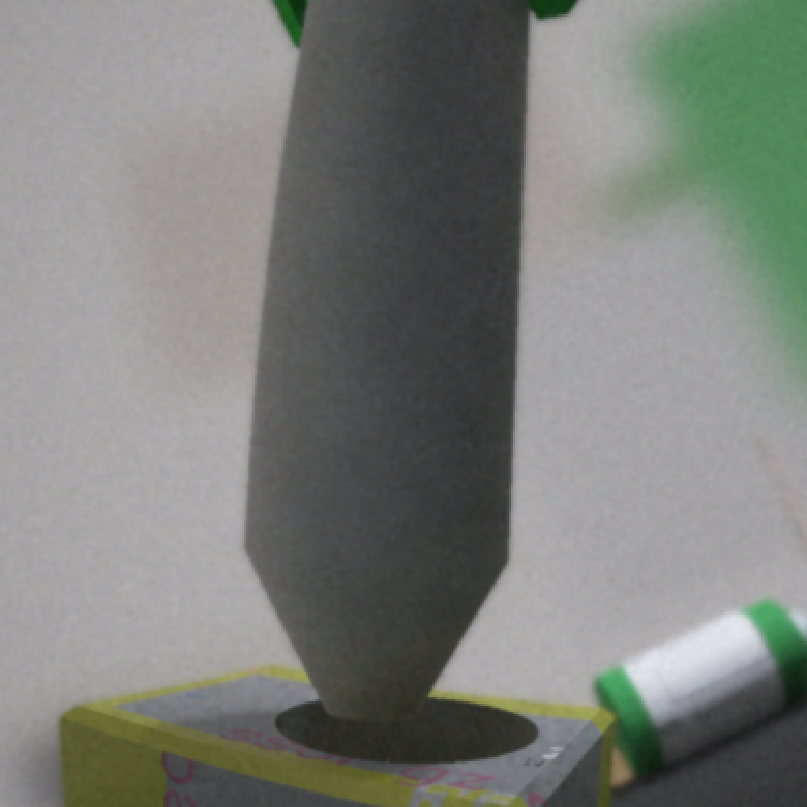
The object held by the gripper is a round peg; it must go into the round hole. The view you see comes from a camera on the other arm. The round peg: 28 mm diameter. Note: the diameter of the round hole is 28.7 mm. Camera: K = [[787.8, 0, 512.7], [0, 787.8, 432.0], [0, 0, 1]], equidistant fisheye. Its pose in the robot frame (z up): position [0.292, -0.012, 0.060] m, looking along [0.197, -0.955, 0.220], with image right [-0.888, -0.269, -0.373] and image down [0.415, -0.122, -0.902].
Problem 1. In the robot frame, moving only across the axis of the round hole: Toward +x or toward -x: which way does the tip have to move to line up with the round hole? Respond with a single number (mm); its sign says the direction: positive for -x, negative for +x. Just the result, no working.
2.6
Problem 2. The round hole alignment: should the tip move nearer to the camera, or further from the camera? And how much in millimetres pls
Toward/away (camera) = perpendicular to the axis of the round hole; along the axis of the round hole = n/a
further, 1.5 mm
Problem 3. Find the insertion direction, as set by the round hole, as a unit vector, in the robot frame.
[0.42, 0.00, -0.91]
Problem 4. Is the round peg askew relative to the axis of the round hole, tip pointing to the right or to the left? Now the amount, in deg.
0.0°
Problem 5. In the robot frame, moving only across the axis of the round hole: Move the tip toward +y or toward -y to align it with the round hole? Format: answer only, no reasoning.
-y
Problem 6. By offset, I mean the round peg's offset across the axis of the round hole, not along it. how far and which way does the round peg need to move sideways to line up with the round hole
3.8 mm right
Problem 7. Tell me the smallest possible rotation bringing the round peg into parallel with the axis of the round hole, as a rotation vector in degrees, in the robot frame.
[0, 0, 0]
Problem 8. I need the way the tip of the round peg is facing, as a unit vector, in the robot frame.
[0.42, 0.00, -0.91]
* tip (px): (371, 710)
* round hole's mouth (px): (406, 724)
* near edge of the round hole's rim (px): (409, 764)
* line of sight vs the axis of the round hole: 75.1°
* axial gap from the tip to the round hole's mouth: 1.8 mm
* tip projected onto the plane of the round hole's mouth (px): (371, 726)
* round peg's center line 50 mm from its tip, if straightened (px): (395, 250)
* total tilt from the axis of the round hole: 0.0°
